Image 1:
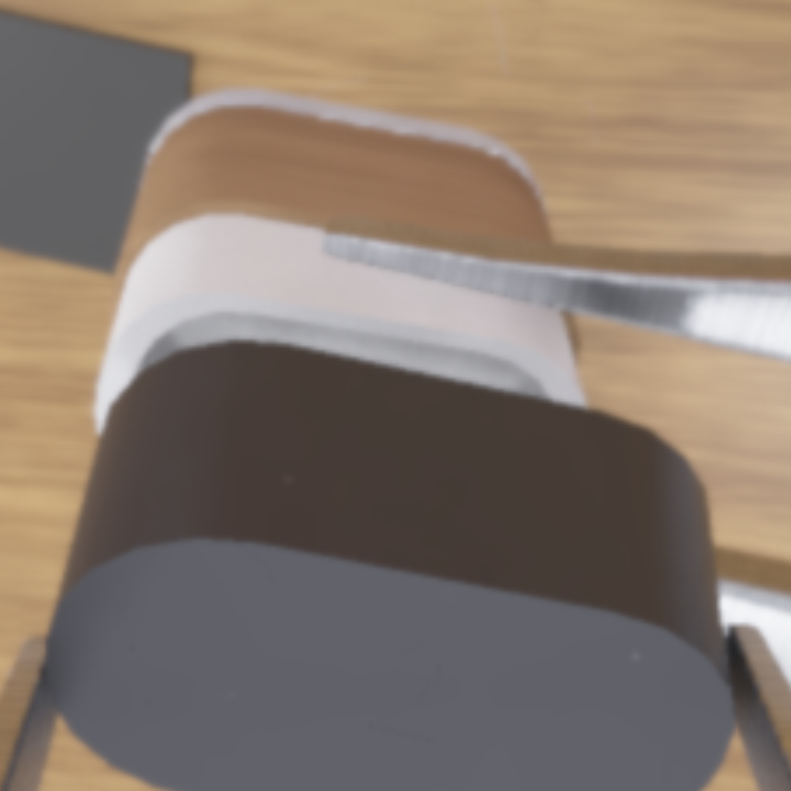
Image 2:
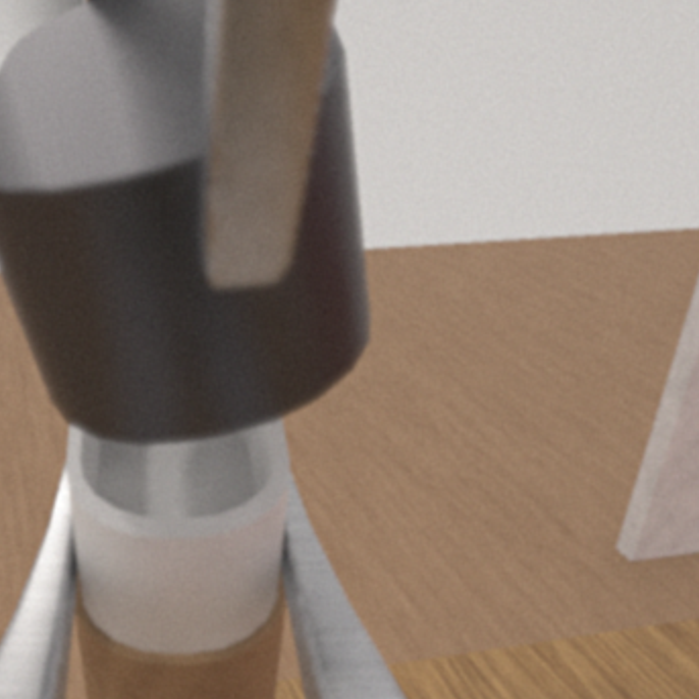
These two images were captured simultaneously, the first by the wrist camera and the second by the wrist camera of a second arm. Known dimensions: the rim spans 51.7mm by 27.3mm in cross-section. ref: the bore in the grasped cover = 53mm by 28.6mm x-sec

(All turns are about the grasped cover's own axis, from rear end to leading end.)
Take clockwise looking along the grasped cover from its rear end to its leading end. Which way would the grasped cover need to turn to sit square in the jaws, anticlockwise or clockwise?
anticlockwise
